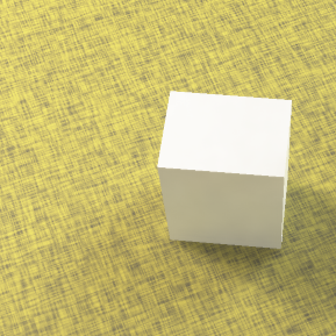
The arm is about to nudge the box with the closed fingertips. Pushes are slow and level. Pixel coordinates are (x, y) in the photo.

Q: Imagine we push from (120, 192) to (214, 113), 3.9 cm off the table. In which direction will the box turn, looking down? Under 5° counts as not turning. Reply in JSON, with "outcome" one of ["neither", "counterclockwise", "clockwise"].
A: {"outcome": "clockwise"}
